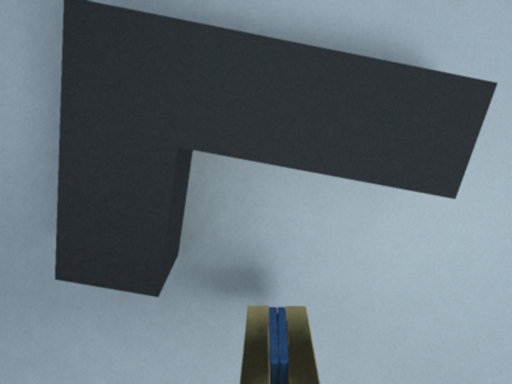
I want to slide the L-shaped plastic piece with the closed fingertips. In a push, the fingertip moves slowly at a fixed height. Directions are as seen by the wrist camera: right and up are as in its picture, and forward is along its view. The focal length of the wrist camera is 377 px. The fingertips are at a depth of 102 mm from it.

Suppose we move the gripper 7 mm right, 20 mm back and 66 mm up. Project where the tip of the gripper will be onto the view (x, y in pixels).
(312, 56)

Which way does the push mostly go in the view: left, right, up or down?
up

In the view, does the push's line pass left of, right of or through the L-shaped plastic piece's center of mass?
Right of it

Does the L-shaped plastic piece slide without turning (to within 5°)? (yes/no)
no
